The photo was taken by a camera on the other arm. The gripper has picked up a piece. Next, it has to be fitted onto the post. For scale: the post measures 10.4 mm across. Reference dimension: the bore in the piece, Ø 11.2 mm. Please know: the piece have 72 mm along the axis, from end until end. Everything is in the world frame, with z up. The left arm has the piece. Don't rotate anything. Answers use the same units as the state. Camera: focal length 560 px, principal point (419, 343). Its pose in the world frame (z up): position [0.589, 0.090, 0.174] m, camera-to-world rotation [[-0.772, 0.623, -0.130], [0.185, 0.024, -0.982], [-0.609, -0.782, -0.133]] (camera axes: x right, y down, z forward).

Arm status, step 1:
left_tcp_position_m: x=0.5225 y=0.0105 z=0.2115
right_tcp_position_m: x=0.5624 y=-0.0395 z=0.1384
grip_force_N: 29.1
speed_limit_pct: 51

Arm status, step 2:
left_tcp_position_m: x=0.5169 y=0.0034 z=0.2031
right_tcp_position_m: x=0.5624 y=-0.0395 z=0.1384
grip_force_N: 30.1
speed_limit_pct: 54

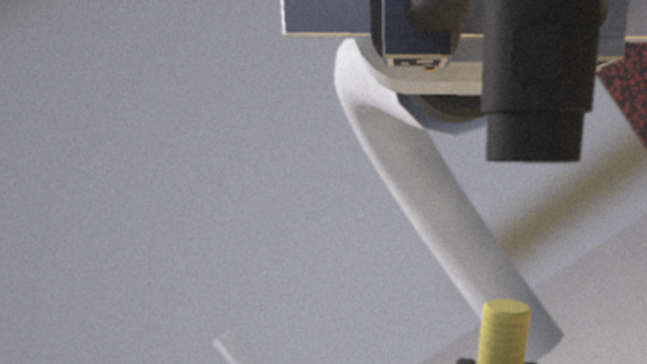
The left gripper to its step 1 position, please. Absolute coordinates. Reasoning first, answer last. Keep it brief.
Now at x=0.5169 y=0.0034 z=0.2031
Move by x=0.0056 y=0.0071 z=0.0084
x: 0.5169 + 0.0056 = 0.5225
y: 0.0034 + 0.0071 = 0.0105
z: 0.2031 + 0.0084 = 0.2115
=> x=0.5225 y=0.0105 z=0.2115
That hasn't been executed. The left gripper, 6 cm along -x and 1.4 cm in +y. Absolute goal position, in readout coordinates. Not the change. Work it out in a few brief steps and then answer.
Now at x=0.5169 y=0.0034 z=0.2031
Move by x=-0.0600 y=0.0140 z=0.0000
x: 0.5169 - 0.0600 = 0.4569
y: 0.0034 + 0.0140 = 0.0174
z: 0.2031 + 0.0000 = 0.2031
=> x=0.4569 y=0.0174 z=0.2031
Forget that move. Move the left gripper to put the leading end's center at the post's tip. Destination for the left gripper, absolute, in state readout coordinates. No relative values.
x=0.5341 y=-0.0094 z=0.1819
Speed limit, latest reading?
54%
